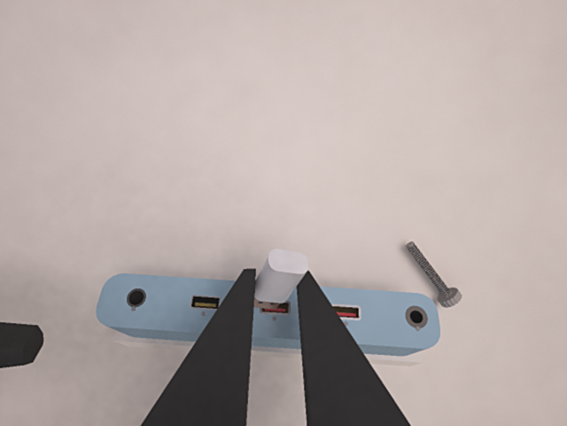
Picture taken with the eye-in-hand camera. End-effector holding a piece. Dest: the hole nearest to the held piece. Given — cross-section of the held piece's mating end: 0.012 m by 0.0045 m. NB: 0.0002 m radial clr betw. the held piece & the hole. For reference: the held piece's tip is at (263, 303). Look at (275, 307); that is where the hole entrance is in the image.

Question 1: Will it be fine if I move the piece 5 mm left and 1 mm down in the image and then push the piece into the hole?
No. That move goes the wrong way. Tilt the piece's tail end 16° left and 11° down in the image, pivoting on its tip. Twist it 3° clockwise, as seen from its tail end. Shift the piece 5 mm right and 1 mm down in the image. Then slide it straight in.

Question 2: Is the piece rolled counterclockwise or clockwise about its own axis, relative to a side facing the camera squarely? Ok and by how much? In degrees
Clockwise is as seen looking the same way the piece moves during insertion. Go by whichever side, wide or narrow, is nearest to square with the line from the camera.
Counterclockwise, 28°
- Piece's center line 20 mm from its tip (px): (275, 283)
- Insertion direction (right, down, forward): [-0.01, 0.46, 0.89]
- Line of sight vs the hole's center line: 13°
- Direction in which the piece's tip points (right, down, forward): [-0.28, 0.60, 0.75]

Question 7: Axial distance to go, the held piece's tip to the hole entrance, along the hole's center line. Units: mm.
Can't tell exactly when looking along the axis: probably 0 to 15 mm. A look from the side would help.
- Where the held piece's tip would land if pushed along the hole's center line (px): (263, 305)
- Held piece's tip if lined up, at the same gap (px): (275, 305)
